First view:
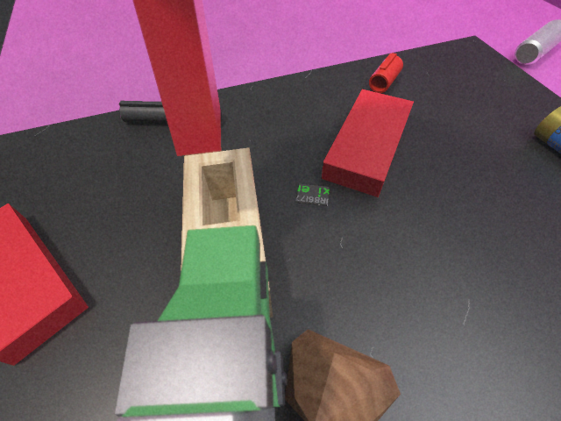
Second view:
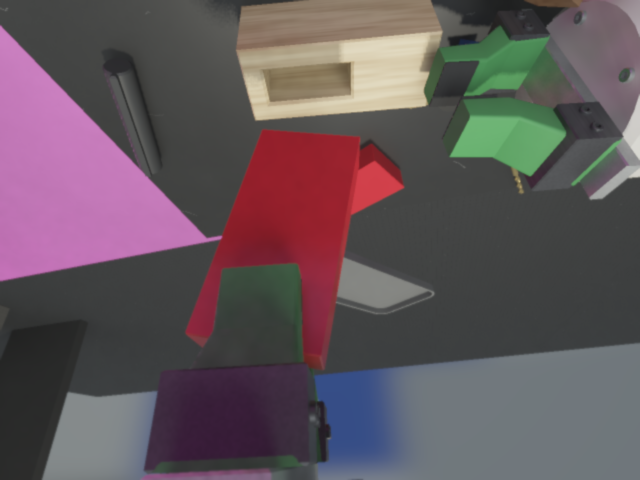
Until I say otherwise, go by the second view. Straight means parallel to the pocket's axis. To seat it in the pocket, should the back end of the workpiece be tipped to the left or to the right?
right
